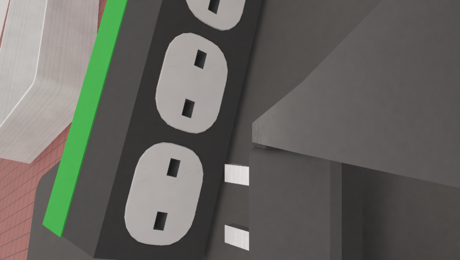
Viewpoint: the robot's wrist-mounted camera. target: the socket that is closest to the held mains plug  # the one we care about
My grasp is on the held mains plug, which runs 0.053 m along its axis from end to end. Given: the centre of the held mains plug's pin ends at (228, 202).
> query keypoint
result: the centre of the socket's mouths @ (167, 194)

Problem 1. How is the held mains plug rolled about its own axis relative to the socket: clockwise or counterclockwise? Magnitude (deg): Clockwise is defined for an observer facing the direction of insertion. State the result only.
Counterclockwise, 15.3°
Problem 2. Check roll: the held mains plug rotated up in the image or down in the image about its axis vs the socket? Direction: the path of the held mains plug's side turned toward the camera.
Down
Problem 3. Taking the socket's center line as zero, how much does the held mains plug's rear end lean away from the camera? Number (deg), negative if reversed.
-1.1
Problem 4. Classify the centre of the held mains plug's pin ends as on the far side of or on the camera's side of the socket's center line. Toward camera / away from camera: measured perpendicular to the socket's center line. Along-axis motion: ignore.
Far side
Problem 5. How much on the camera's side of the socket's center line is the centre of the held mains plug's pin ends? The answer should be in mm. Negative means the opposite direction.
-7.4
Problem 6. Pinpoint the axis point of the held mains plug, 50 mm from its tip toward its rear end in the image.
(343, 228)
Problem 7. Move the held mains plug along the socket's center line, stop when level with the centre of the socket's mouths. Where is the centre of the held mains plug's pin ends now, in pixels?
(183, 190)
